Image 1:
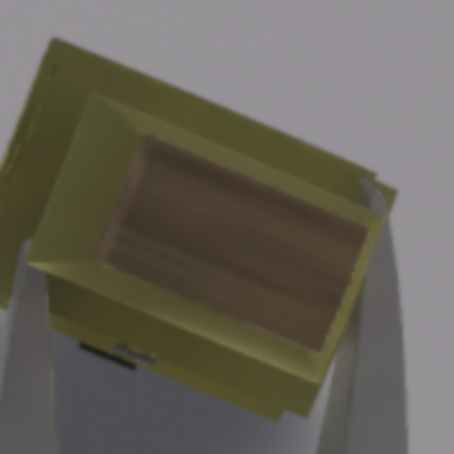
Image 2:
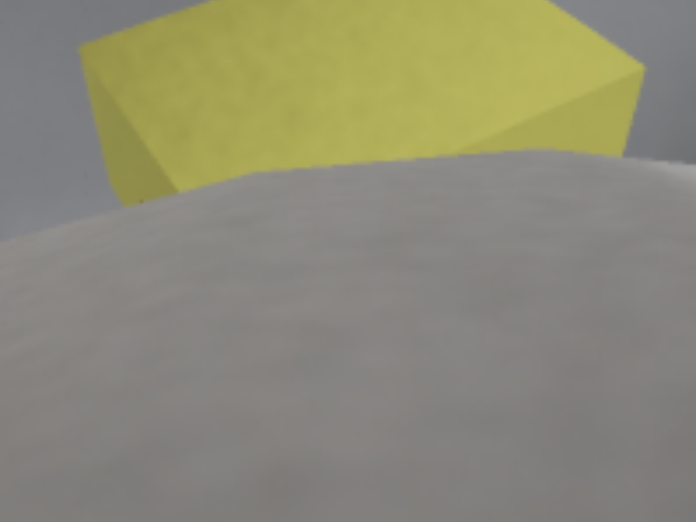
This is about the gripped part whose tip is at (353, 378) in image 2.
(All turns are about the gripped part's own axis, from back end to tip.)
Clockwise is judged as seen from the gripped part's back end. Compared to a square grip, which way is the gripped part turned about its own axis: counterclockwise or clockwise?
counterclockwise

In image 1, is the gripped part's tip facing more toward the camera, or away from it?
toward
